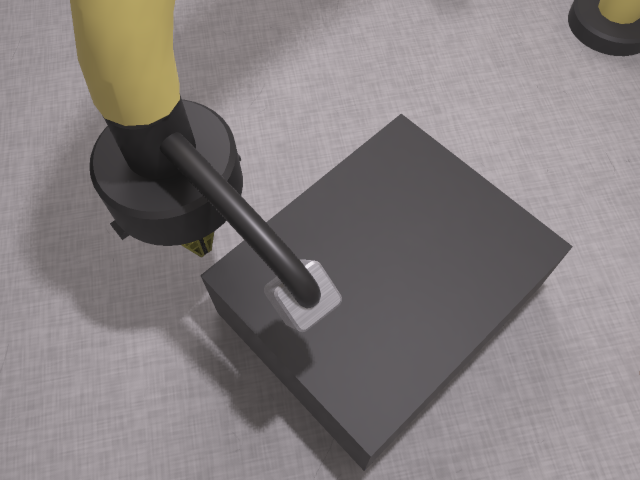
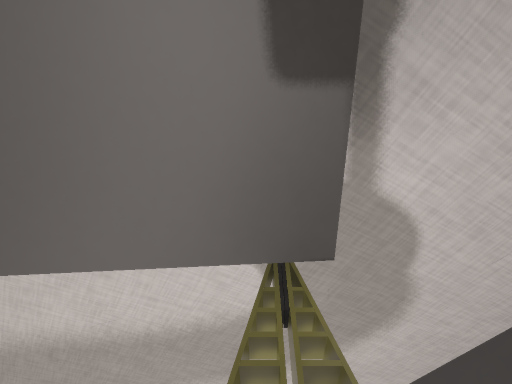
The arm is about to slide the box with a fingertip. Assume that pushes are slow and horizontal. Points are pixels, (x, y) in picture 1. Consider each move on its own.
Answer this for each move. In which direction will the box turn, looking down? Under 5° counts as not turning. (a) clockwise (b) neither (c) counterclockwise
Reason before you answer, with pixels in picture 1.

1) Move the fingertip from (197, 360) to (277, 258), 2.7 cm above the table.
Center of mass: (383, 281)
Looking along the push, its line passes 8.2 cm left of the center of mass.
Pushing on the left turns it clockwise.
Answer: a

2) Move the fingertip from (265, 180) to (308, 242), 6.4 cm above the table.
Center of mass: (383, 281)
Looking along the push, its line passes 3.7 cm right of the center of mass.
Pushing on the right turns it counterclockwise.
Answer: c

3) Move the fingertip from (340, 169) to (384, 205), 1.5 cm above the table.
Center of mass: (383, 281)
Looking along the push, its line passes 6.1 cm left of the center of mass.
Pushing on the left turns it clockwise.
Answer: a

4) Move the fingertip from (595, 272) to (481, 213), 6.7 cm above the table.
Center of mass: (383, 281)
Looking along the push, its line passes 7.4 cm right of the center of mass.
Pushing on the right turns it counterclockwise.
Answer: c

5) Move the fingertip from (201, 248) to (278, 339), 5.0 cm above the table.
Center of mass: (383, 281)
Looking along the push, its line passes 9.1 cm right of the center of mass.
Pushing on the right turns it counterclockwise.
Answer: c

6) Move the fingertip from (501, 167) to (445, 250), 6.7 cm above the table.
Center of mass: (383, 281)
Looking along the push, its line passes 2.8 cm left of the center of mass.
Pushing on the left turns it clockwise.
Answer: a
